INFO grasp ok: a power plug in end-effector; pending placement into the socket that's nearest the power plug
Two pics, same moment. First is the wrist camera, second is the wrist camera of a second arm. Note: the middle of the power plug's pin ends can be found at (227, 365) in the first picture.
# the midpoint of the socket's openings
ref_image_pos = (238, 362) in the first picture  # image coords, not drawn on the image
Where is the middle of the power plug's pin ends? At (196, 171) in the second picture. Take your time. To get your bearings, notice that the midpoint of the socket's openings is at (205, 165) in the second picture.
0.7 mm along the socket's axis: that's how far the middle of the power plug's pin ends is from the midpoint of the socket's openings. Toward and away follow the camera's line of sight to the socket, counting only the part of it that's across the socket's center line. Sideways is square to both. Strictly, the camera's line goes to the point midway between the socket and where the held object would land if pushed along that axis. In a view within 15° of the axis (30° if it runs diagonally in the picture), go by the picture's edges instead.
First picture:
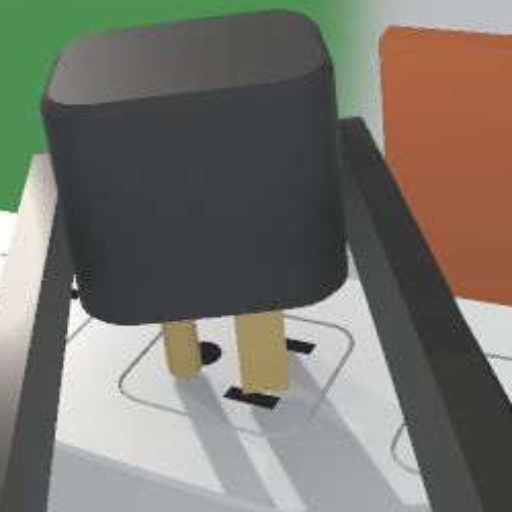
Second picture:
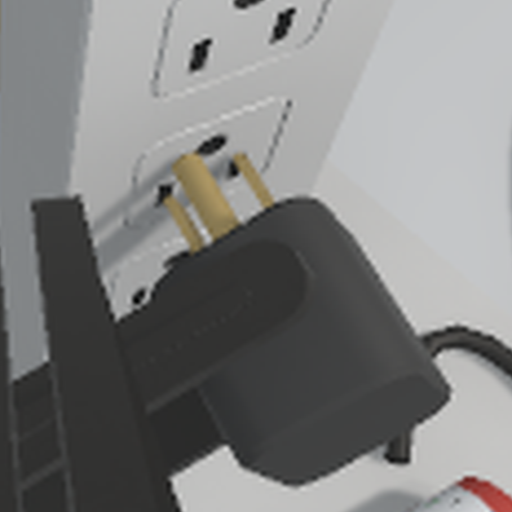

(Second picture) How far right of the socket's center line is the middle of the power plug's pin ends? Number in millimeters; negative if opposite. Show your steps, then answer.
Tip at (196, 171), socket at (205, 165)
Gap along the axis ≈ 0.7 mm
Pushed straight in, it lands at (194, 167)
Its miss has a component of 10.5 px left
Scale that way ≈ 6.5 px/mm
Offset = 10.5 / 6.5 = 1.6 mm
Final answer: -1.6
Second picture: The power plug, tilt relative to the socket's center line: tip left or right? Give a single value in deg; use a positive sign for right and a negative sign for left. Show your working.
Tip at (196, 171)
30 mm back along its center line: (293, 334)
If it were straight, that would be at (292, 336)
The difference has a component of 2.1 px right
At about 6.96 px/mm, that's 2.1 / 6.96 = 0.3 mm
Its tail end leans asin(0.3 / 30) = 1° that way, so its tip points left
Final answer: -1
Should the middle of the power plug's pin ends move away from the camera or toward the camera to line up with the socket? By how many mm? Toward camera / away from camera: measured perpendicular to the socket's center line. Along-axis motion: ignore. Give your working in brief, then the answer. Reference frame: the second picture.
The second picture: tip at (196, 171), socket at (205, 165)
The first picture: tip at (227, 365), socket at (238, 362)
Let g be the gap along the axis, d the offset away from the second picture's camera, and s the offset to the right in the second picture
s ≈ -1.6 mm
In the second picture it looks 0.1 mm out along the axis: 0.93 g + 0.38 d = 0.1
In the first picture it looks -1.6 mm across the axis (right is positive): 0.99 d + 0.14 s = -1.6
Solving: g = 0.7 mm, d = -1.4 mm
Final answer: away, 1.4 mm
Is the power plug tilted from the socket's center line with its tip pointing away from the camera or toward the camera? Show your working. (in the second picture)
If it were straight, the power plug would be seen about 68° from end-on
It's seen about 66° from end-on
Its tail end leans 68 - 66 = 2° toward the camera, so its tip points away from the camera
Final answer: away
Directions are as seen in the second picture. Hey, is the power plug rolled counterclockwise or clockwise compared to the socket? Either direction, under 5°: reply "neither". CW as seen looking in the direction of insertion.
counterclockwise
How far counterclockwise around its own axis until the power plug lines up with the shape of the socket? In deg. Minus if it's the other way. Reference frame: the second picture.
-28
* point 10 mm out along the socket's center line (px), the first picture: (233, 305)
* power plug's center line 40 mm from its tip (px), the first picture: (191, 103)
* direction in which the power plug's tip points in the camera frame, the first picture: [0.15, 0.92, 0.36]
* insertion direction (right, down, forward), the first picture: [0.13, 0.92, 0.38]
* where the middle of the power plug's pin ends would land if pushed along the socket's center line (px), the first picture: (227, 369)
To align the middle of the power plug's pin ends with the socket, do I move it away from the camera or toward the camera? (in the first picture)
away
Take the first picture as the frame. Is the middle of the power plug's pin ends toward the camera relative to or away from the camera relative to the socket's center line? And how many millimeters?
toward, 1.4 mm
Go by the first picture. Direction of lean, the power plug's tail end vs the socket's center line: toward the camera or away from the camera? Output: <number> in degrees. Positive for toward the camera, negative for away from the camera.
-1
